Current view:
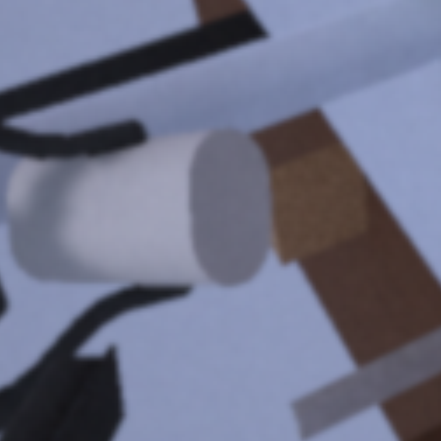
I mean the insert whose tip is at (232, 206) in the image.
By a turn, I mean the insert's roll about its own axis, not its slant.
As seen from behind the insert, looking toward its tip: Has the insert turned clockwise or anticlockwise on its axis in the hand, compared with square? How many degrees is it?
Anticlockwise, 24°
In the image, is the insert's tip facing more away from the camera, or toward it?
Toward
